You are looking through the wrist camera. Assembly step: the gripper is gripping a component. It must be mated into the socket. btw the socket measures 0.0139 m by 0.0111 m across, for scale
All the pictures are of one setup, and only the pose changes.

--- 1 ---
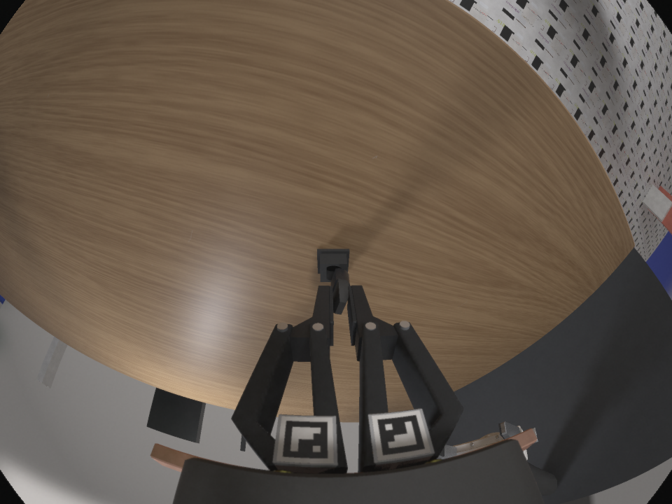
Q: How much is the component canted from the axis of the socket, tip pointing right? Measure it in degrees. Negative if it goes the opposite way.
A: -1
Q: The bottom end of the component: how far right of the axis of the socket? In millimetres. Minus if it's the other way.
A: 3.4

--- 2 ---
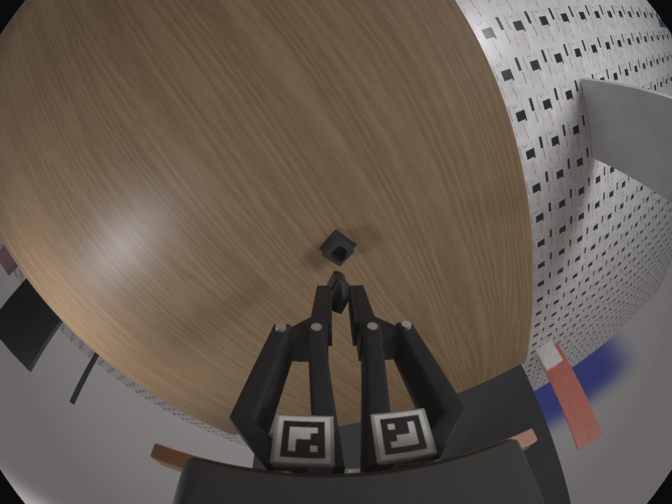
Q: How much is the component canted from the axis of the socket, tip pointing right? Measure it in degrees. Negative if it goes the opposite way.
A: -7
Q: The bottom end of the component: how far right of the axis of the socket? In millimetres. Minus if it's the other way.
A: -2.1

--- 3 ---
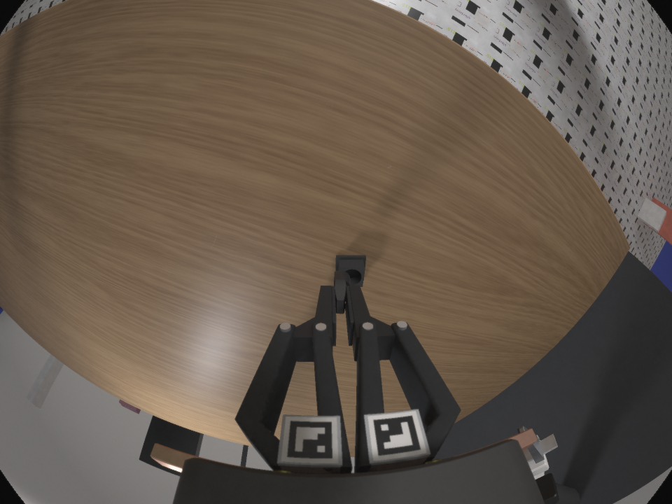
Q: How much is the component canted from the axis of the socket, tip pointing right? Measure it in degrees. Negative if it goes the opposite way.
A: 2
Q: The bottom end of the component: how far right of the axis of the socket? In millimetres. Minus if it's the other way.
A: -7.5

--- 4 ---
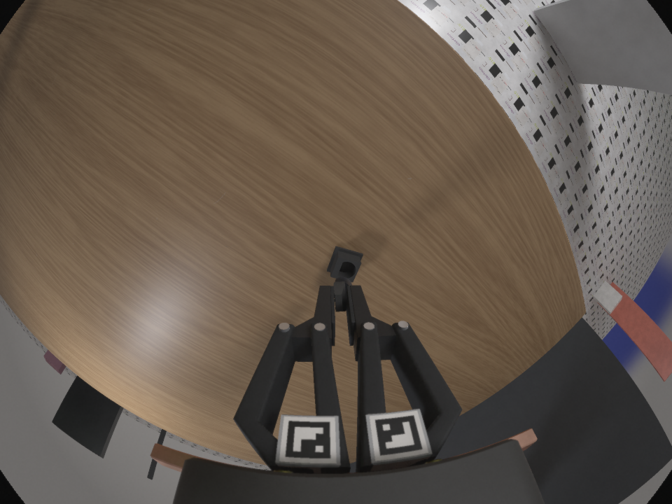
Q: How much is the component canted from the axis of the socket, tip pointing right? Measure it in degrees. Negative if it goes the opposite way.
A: 5
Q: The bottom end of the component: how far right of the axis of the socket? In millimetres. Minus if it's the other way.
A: -3.9
